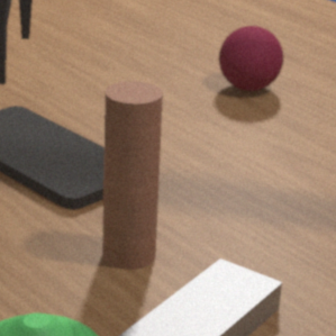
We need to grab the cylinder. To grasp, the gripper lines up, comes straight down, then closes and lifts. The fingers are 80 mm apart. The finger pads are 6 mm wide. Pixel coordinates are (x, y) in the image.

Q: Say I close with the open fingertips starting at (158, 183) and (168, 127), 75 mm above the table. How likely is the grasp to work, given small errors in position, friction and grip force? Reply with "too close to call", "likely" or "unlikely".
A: unlikely
